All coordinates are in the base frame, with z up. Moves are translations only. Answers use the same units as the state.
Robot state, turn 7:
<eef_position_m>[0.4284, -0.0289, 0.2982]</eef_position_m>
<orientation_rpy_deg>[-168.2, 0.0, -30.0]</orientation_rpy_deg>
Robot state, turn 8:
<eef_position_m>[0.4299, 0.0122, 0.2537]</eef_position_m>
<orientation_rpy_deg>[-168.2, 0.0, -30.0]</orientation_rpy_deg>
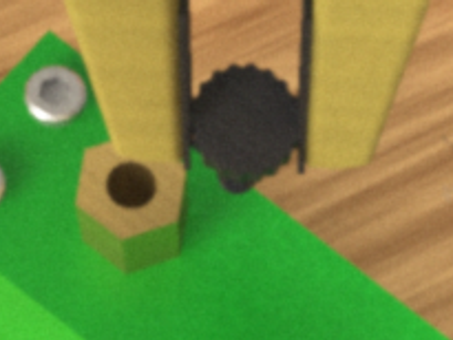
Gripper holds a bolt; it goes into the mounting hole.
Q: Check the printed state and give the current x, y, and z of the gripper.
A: [0.4299, 0.0122, 0.2537]
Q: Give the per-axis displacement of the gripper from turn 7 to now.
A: [0.0015, 0.0411, -0.0445]
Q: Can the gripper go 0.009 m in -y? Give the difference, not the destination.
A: [0.0000, -0.0090, 0.0000]
